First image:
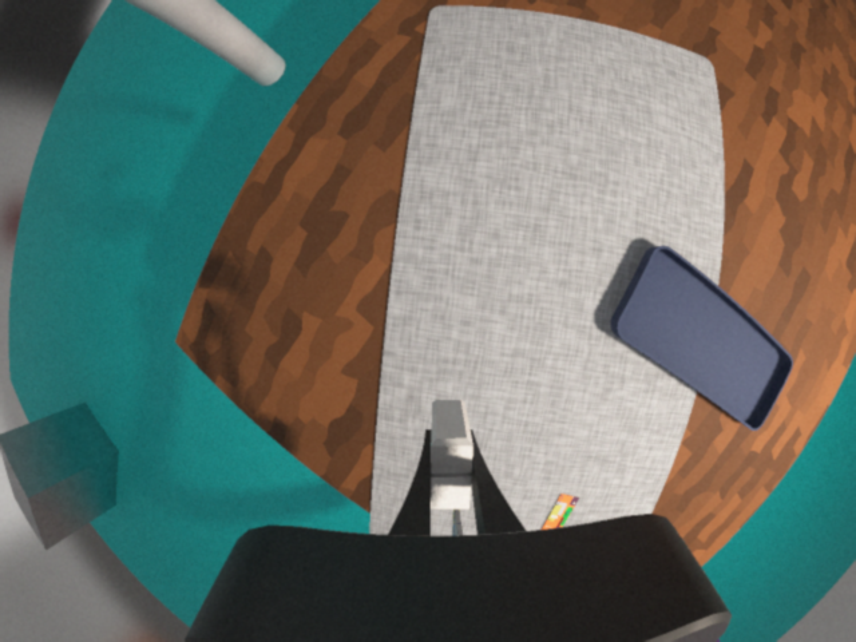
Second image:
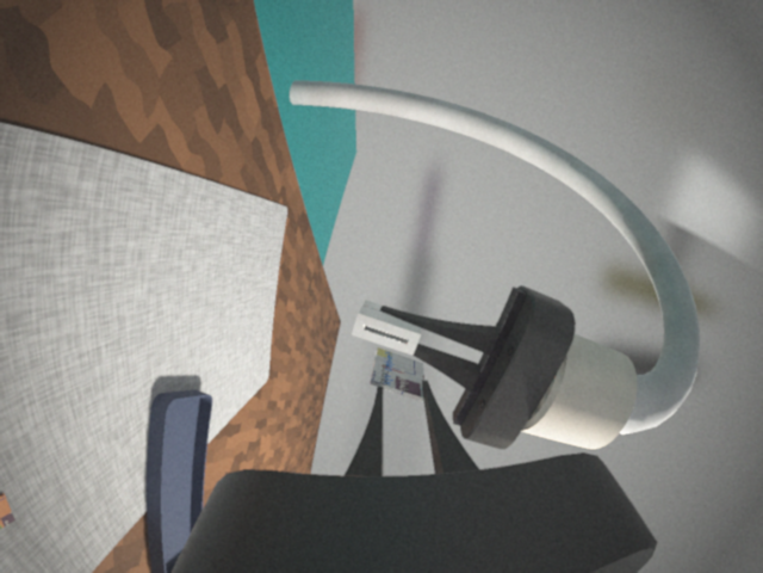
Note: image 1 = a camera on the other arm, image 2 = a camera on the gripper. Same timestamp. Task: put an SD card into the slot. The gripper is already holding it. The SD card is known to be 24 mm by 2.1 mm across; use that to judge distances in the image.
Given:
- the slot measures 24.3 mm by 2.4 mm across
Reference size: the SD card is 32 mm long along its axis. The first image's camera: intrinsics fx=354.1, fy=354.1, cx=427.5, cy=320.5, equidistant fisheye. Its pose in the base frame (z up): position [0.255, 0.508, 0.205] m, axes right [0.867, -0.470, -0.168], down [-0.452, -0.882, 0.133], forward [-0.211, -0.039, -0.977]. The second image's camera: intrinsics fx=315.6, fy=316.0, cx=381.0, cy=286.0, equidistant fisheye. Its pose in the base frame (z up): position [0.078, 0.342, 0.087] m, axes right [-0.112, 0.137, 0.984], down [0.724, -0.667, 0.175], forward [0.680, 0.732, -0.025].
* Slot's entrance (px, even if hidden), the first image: (448, 480)
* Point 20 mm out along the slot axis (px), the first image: (447, 518)
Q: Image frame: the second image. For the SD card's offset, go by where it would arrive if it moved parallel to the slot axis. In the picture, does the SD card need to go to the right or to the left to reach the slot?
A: It needs to go to the left.
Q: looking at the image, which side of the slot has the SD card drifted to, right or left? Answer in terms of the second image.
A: right
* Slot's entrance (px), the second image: (385, 334)
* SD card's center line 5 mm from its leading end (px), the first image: (458, 530)
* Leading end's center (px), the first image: (458, 520)
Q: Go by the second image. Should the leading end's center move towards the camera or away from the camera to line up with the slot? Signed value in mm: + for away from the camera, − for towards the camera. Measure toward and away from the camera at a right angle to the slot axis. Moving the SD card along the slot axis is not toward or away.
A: -5.3
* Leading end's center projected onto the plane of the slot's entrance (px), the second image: (401, 346)
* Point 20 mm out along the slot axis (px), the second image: (381, 350)
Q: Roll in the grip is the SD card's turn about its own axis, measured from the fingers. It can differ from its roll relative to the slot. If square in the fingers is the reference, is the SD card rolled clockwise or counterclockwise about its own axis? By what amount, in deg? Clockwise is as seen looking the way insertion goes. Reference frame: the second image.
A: Clockwise, 21.5°
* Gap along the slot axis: 12.4 mm
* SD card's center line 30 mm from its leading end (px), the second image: (398, 389)
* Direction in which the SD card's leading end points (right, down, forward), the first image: [0.00, -0.99, -0.14]
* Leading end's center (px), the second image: (399, 356)
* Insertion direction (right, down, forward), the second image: [0.10, -0.23, 0.97]
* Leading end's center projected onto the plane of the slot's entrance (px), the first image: (460, 495)
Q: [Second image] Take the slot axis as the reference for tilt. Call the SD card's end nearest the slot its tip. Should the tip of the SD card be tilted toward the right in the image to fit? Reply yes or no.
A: yes
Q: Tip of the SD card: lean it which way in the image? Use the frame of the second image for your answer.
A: Right
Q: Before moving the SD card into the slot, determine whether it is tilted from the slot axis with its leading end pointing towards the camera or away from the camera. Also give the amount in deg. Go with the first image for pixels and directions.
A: Away, 2.0°
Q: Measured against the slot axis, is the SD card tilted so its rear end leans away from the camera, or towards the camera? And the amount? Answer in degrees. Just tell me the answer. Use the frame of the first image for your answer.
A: Towards, 2.0°
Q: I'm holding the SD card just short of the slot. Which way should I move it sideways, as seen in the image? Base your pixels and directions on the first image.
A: Left.
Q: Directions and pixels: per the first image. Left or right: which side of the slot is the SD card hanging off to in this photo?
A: right
